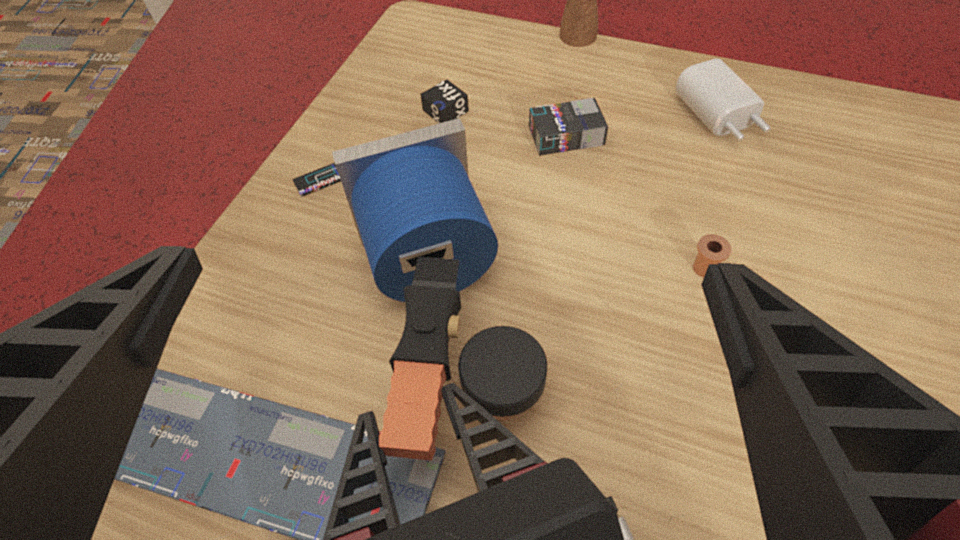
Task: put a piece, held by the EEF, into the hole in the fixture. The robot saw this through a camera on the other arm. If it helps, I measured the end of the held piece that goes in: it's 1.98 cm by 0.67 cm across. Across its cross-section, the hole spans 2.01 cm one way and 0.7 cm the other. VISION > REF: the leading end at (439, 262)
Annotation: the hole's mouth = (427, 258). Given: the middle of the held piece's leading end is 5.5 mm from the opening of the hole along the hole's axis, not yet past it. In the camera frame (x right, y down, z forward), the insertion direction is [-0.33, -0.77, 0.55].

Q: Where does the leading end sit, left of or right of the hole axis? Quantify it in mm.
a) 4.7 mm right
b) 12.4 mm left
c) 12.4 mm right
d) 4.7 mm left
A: a
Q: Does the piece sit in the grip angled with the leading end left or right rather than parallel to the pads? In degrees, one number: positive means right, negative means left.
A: 25.4
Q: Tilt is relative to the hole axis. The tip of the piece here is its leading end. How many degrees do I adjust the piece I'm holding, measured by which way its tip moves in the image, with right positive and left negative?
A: -25.5°
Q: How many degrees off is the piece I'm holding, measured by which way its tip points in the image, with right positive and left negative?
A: 25.5°
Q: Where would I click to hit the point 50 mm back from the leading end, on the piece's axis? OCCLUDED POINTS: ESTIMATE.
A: (422, 359)
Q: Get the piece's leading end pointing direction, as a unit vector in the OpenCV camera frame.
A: [0.11, -0.83, 0.54]
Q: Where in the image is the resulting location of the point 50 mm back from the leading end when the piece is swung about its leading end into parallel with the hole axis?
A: (473, 351)
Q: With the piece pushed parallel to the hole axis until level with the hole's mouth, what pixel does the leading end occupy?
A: (435, 253)
